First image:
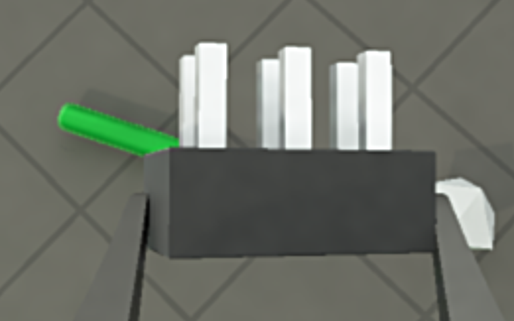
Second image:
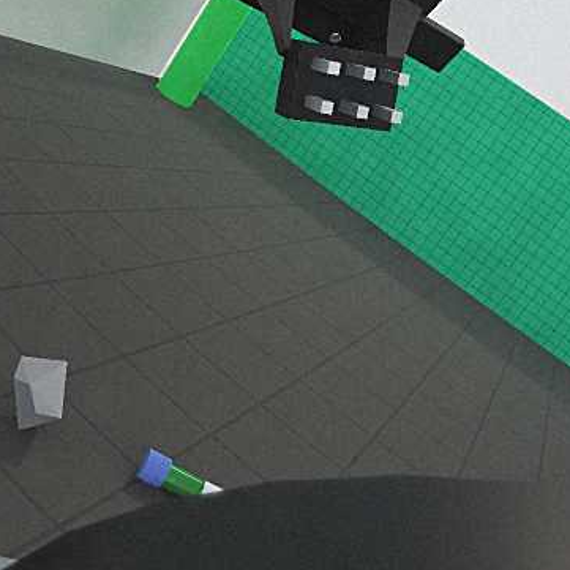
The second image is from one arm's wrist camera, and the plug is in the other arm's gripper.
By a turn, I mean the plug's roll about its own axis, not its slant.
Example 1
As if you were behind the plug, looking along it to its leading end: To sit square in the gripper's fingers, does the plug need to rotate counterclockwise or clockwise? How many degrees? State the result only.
counterclockwise, 16.9°
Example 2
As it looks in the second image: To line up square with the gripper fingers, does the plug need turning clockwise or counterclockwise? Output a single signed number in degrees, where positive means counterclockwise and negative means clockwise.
-16.9
